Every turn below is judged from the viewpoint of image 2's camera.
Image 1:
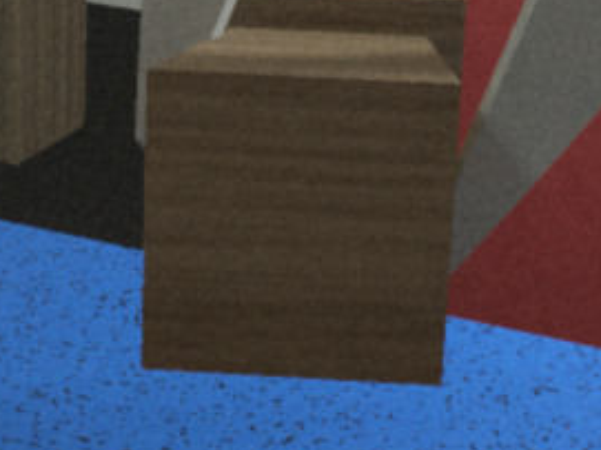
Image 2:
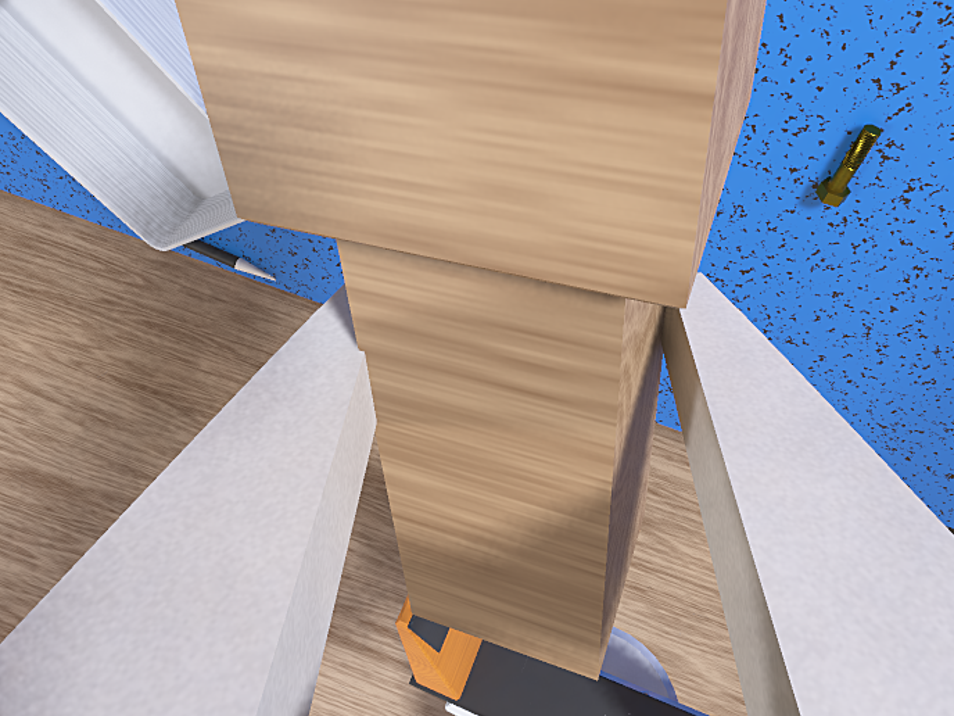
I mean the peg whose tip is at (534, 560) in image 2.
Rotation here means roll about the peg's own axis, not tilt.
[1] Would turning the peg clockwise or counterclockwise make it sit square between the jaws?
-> Counterclockwise
